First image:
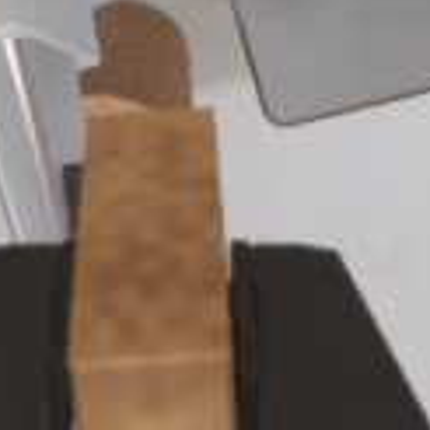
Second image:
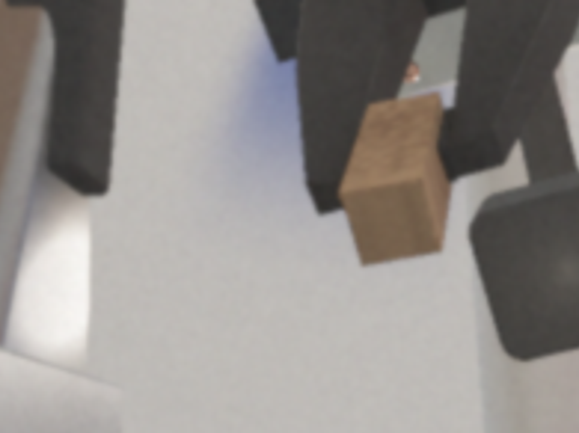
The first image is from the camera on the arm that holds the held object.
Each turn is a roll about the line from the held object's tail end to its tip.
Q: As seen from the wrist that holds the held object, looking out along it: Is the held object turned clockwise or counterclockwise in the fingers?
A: counterclockwise

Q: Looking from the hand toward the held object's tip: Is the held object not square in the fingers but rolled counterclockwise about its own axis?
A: yes
